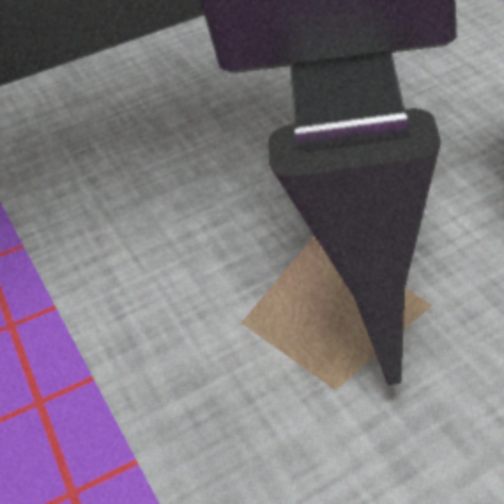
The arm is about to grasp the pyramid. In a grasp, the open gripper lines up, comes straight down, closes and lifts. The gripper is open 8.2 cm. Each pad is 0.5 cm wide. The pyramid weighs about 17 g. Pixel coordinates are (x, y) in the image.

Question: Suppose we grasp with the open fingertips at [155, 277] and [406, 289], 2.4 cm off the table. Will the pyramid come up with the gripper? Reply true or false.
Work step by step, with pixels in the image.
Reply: Way in: clear.
The fingers overlap it by 0.6 cm from their tips.
They meet a corner or a slope.
That's too steep for friction to hold.
Answer: false
